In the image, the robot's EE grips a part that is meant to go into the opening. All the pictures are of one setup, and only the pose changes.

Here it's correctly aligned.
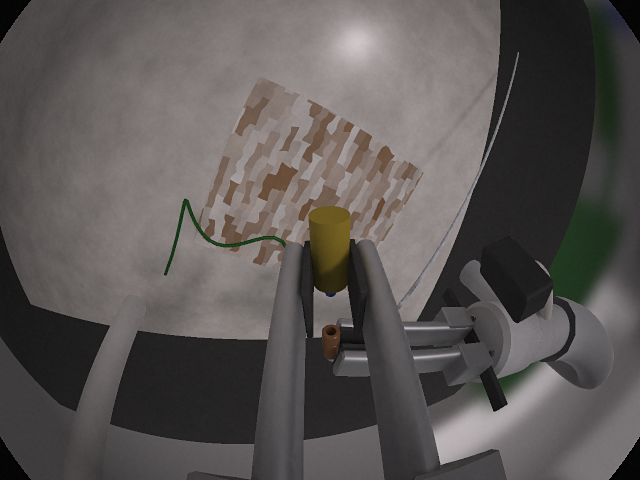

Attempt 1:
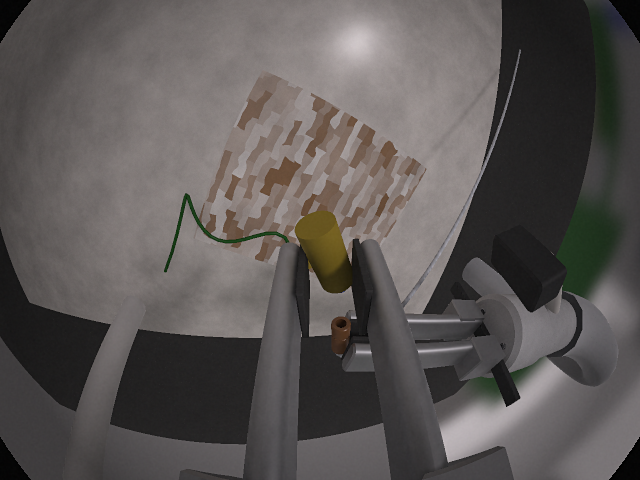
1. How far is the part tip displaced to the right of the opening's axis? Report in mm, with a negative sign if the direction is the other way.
0
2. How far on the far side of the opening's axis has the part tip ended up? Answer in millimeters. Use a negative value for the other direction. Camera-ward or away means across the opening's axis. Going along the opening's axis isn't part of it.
4
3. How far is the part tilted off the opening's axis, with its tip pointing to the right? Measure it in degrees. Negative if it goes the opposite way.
14
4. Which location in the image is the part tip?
[341, 288]
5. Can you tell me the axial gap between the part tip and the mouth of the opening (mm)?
21 mm

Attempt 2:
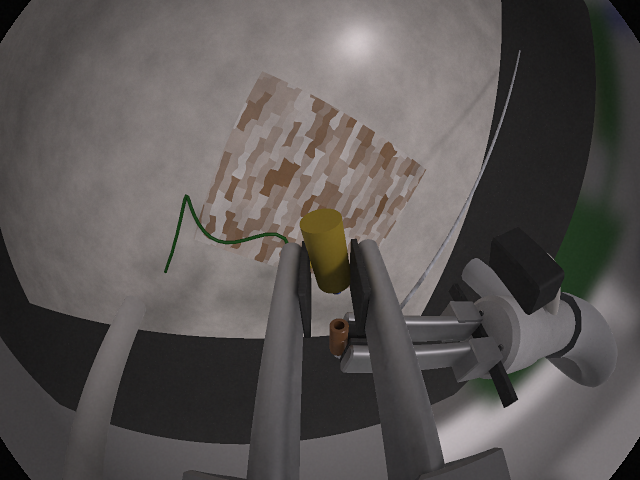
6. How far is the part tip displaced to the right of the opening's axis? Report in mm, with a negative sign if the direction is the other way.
-2
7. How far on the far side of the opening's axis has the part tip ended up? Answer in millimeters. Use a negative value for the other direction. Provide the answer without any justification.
3
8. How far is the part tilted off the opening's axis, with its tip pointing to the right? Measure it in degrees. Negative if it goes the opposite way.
8
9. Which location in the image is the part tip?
[336, 290]
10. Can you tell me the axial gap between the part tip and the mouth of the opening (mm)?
22 mm

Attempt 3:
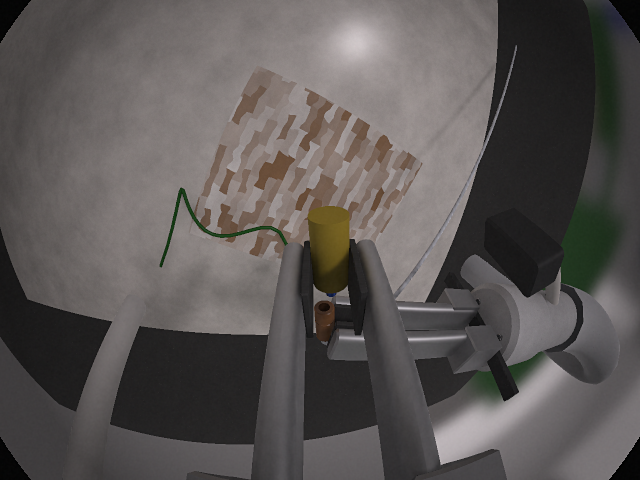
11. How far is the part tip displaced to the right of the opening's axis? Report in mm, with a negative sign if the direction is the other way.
3
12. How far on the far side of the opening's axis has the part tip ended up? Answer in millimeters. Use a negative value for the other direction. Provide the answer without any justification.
-2
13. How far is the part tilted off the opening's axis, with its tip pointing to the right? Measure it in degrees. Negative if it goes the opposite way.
1
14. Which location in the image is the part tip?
[331, 293]
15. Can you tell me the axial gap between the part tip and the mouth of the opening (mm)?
11 mm

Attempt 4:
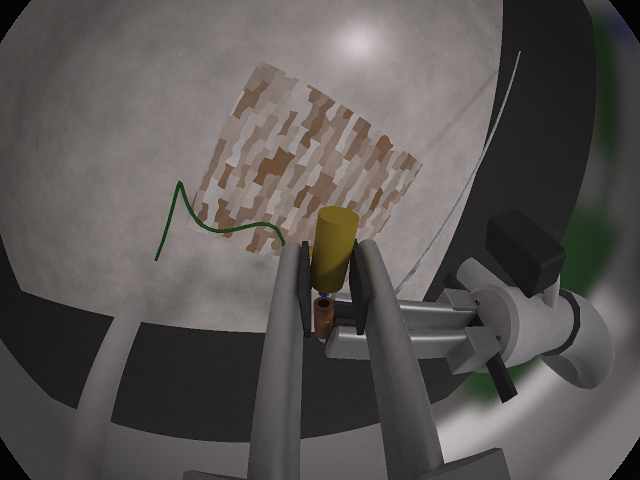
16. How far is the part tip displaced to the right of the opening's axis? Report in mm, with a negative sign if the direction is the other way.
0
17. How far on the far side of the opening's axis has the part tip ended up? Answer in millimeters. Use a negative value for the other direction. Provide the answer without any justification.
-1
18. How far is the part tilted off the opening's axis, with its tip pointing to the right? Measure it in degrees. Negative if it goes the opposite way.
-8
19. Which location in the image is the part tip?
[323, 293]
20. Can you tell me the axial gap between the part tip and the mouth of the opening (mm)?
8 mm

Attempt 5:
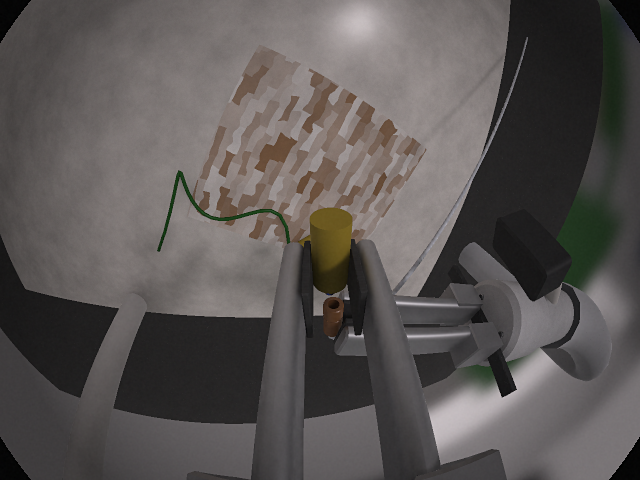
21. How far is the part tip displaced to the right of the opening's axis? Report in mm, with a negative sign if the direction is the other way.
-2
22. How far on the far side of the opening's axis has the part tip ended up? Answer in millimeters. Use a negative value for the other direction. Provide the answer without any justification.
1
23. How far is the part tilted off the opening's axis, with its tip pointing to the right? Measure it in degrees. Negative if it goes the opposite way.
0
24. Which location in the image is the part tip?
[329, 291]
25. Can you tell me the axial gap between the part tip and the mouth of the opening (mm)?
9 mm

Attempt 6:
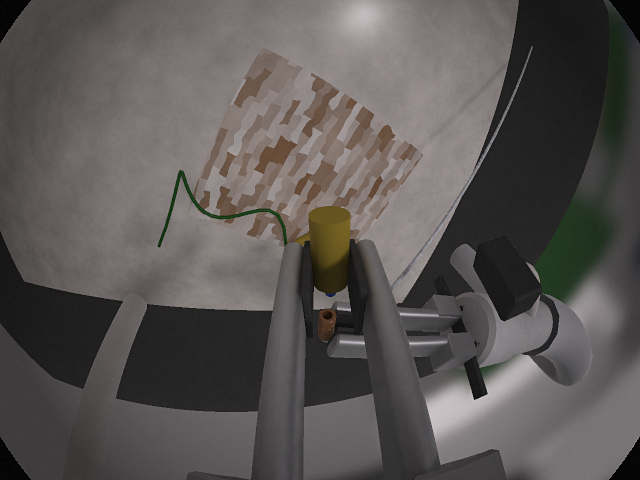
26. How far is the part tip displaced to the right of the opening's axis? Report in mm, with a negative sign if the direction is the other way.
1
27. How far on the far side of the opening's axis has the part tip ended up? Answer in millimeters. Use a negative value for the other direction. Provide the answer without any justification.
-6
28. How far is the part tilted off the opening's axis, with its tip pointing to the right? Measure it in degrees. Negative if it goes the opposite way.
4
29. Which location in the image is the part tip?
[330, 293]
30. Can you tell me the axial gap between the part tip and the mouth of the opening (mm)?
28 mm

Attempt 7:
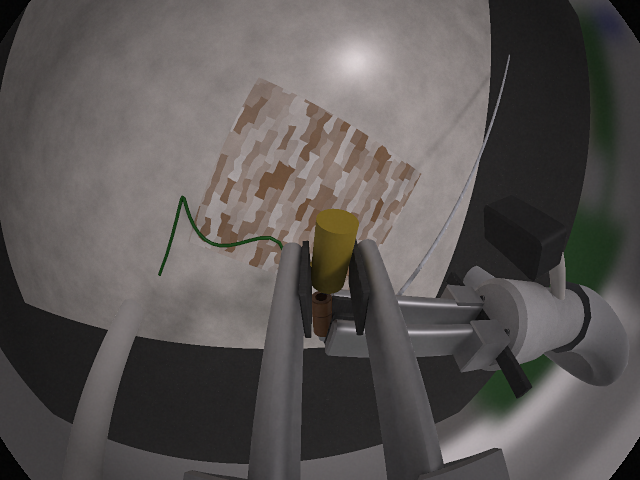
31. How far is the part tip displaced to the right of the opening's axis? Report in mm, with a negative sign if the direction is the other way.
2
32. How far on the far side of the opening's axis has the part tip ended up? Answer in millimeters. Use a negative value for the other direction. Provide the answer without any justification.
0
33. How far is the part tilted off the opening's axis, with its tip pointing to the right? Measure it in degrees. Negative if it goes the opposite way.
-8
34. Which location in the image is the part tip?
[325, 290]
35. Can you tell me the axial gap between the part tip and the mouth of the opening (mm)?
4 mm
